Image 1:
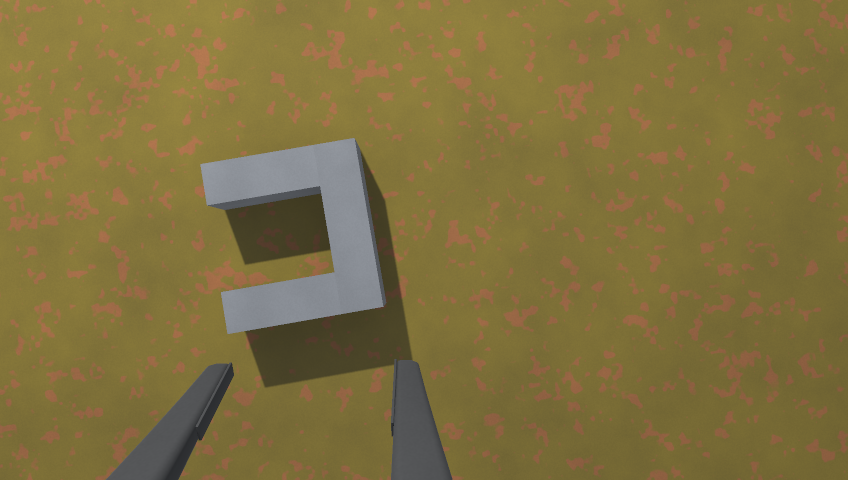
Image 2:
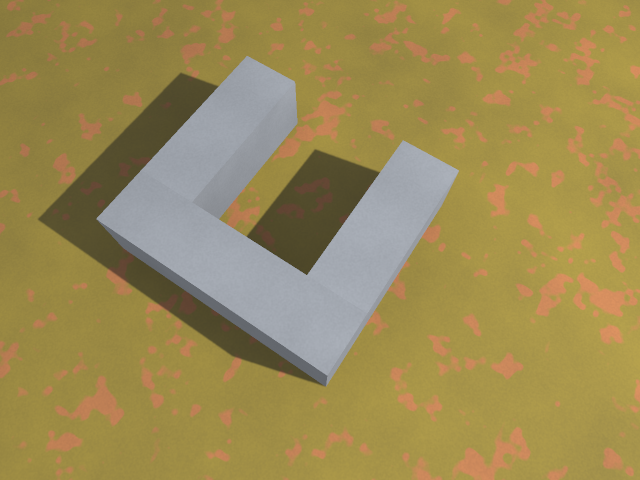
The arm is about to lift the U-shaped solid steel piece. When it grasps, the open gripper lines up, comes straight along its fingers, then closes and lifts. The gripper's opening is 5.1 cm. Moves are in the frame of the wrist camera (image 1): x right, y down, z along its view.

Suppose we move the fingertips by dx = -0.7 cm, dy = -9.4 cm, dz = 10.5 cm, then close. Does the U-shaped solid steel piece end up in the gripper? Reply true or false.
false

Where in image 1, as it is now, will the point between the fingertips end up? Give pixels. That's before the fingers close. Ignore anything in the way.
[341, 135]

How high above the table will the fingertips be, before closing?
3.7 cm
